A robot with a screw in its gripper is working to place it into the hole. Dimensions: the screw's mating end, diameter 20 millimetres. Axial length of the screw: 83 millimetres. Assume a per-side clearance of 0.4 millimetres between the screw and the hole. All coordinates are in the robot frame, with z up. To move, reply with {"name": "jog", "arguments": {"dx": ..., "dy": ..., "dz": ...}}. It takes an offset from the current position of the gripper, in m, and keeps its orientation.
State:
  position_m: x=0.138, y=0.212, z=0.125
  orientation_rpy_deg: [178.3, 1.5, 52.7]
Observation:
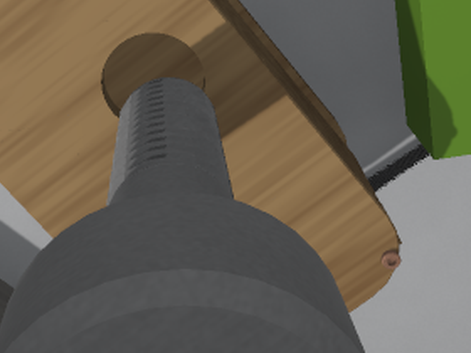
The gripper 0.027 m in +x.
{"name": "jog", "arguments": {"dx": 0.027, "dy": 0.000, "dz": 0.000}}
